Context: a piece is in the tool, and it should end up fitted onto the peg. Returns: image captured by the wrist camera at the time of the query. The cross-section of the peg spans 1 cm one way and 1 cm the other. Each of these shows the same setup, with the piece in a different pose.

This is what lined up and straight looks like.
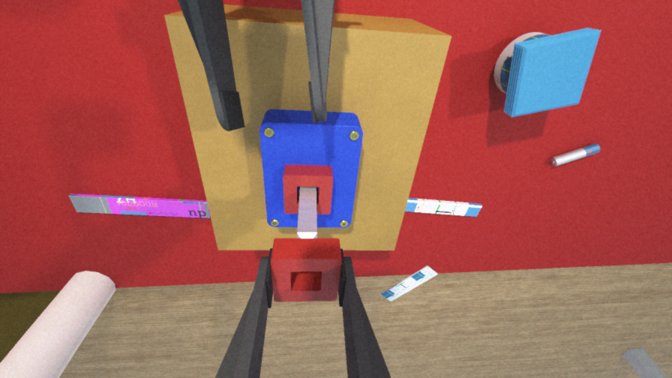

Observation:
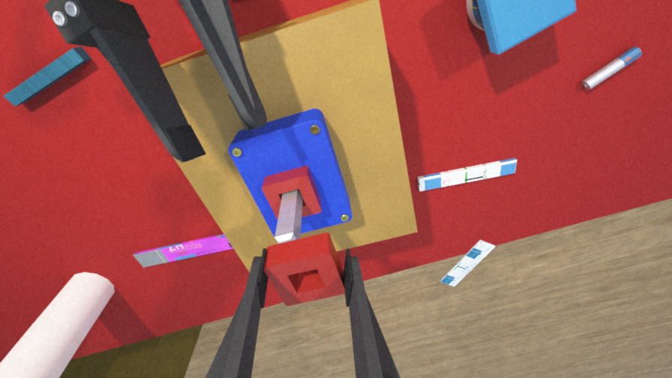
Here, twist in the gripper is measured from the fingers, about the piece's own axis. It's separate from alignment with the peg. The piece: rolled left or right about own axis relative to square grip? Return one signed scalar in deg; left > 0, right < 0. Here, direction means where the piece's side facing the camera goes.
18
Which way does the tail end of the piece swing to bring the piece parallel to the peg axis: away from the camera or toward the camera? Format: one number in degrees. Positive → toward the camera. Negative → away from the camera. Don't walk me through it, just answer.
3
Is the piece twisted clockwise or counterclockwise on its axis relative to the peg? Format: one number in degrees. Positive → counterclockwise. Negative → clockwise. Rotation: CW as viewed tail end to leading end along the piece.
-1
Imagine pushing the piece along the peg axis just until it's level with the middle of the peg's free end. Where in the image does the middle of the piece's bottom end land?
[307, 240]

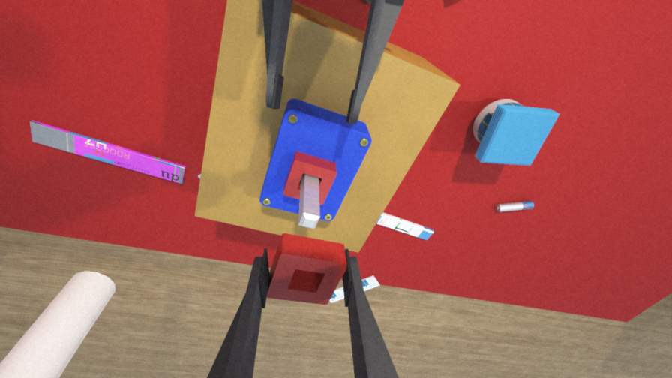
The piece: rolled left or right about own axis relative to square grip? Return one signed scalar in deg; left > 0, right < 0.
-15
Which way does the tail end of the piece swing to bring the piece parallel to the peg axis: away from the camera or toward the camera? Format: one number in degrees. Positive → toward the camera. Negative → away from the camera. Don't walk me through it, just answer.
-1
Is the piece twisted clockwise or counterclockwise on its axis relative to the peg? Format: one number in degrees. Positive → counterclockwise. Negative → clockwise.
2
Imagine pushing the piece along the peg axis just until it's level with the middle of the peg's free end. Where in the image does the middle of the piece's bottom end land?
[306, 217]

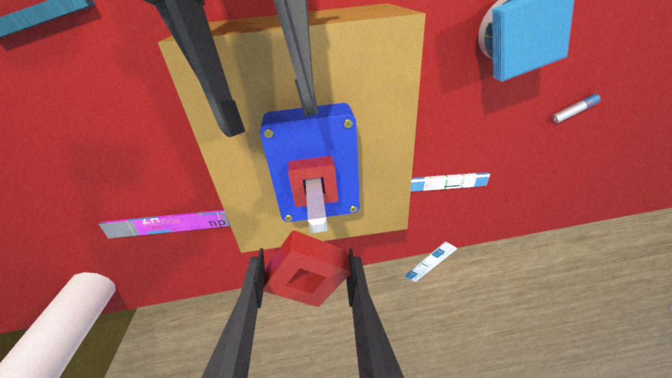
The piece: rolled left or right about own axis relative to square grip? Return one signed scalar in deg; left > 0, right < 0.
-28
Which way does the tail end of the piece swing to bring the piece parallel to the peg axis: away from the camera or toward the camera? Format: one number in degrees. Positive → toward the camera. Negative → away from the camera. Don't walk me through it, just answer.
0
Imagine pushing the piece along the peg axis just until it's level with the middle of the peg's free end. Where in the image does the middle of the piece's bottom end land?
[305, 226]

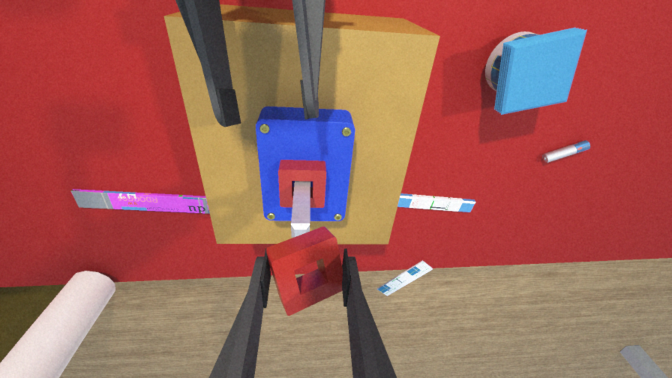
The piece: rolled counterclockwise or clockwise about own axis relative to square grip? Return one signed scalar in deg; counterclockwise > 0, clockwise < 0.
13
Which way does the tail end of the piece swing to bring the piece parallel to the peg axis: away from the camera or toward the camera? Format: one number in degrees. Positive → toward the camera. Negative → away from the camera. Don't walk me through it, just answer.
-19
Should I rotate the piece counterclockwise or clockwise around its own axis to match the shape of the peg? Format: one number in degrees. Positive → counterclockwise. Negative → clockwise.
-10
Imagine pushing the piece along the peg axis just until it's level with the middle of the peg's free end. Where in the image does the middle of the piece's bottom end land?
[303, 231]
